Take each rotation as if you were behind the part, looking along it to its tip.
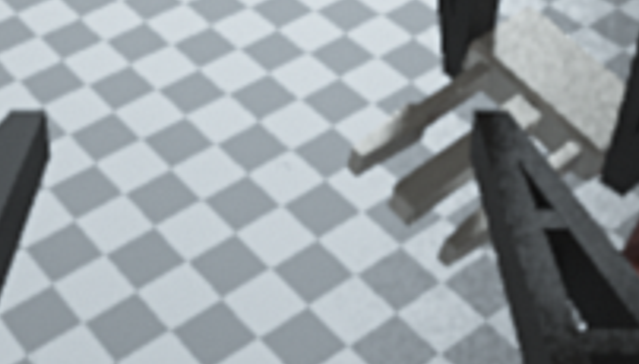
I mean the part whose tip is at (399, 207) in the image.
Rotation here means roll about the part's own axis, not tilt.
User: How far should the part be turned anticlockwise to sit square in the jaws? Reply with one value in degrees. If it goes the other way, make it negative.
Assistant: -11
